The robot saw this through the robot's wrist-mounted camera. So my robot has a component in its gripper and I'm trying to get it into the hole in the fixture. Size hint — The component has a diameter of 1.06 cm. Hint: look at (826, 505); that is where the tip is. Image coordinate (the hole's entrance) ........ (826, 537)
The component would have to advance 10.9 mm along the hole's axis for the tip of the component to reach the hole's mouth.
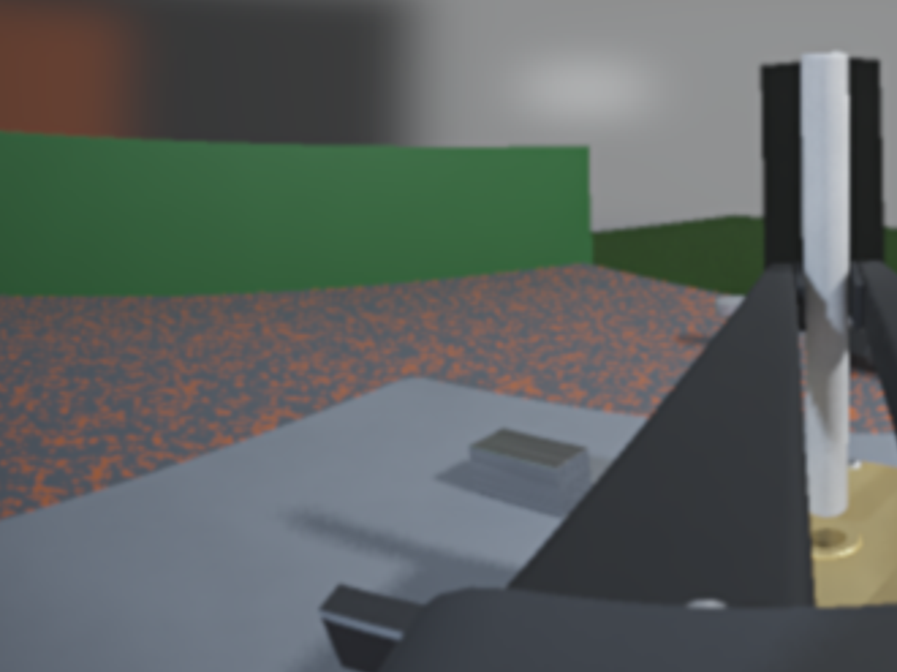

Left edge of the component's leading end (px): (806, 505)
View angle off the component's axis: 55 deg
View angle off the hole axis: 59 deg
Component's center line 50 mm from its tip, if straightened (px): (824, 335)
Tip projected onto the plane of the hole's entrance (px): (826, 538)

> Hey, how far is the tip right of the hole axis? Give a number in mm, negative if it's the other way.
0

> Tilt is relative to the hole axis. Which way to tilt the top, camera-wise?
Away from the camera.

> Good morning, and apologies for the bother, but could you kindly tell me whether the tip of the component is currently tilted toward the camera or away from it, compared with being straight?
Away
